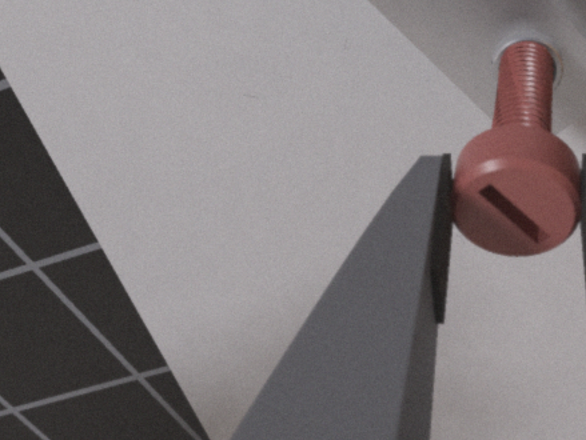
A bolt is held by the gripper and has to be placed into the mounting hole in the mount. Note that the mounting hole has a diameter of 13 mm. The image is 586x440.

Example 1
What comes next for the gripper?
Swing the bolt's back end 3 degrees right and 5 degrees closer to the camera, pivoting on its tip. Move the bolt 2 mm farther from the camera. Then push it straight in.
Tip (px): (526, 63)
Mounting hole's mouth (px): (527, 71)
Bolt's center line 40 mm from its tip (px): (517, 178)
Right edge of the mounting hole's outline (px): (556, 70)
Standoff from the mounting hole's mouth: 1 mm
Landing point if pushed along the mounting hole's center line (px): (526, 61)
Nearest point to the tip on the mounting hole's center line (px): (527, 73)
